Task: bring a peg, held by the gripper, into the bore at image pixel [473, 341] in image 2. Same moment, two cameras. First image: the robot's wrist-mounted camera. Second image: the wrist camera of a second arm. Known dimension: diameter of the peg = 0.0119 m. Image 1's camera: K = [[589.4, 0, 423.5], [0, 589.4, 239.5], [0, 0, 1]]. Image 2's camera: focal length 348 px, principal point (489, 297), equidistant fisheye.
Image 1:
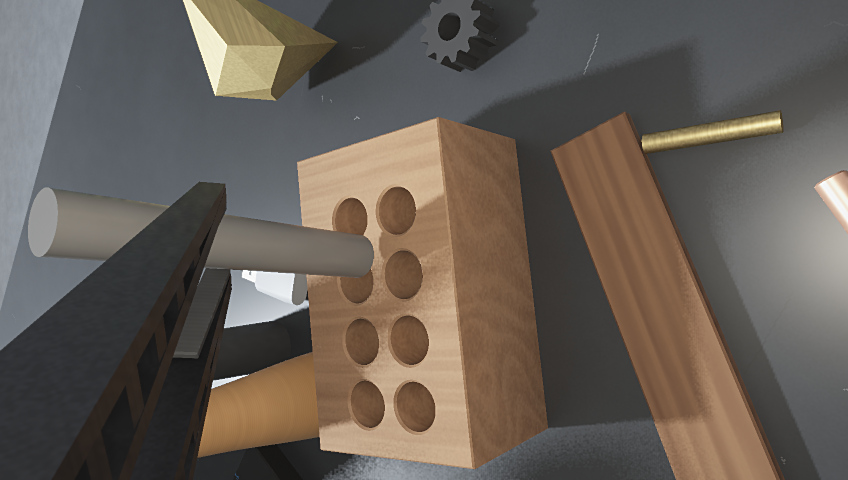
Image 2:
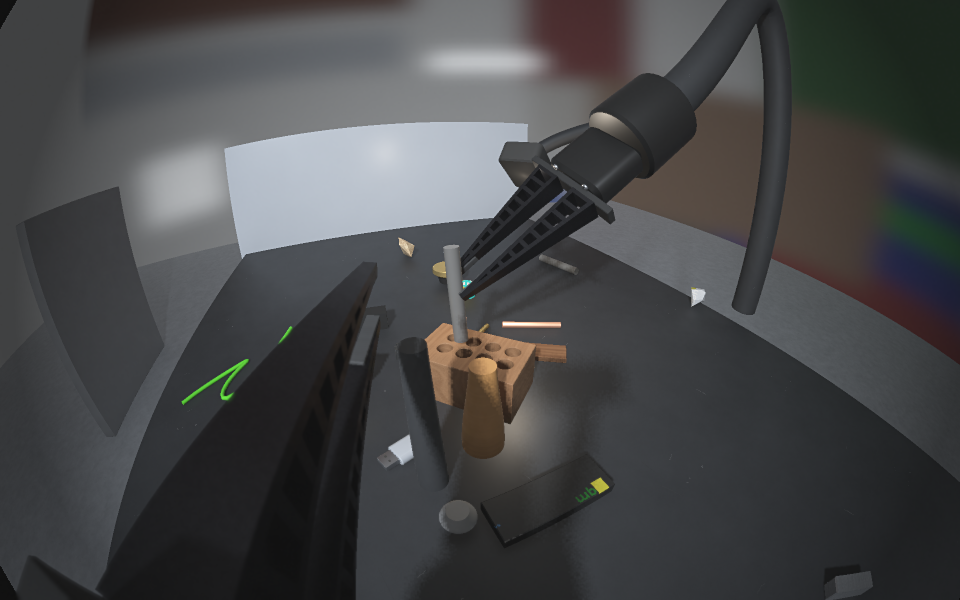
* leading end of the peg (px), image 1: (357, 256)
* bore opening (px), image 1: (401, 274)
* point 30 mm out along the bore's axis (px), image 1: (319, 280)
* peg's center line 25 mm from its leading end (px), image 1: (286, 248)
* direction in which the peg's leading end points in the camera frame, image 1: [0.60, 0.10, 0.80]
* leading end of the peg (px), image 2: (461, 339)
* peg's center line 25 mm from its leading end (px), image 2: (458, 311)
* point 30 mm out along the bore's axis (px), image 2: (472, 310)
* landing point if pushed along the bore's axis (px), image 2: (461, 345)
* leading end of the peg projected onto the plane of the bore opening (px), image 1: (373, 255)
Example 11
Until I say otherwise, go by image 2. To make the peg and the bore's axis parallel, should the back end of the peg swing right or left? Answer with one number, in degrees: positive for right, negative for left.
4
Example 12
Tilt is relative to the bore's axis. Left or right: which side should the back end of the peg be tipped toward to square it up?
Right
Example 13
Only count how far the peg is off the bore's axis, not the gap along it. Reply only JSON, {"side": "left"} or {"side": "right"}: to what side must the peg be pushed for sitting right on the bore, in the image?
{"side": "right"}
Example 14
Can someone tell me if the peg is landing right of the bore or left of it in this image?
It's landing left of it.
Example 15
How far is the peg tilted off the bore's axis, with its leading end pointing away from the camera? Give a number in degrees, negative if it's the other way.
-3
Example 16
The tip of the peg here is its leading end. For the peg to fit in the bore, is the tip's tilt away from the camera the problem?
No
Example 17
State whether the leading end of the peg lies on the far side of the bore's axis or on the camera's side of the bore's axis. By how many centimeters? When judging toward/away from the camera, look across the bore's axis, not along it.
0.56 cm to the camera's side
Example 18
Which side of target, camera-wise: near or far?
Near.
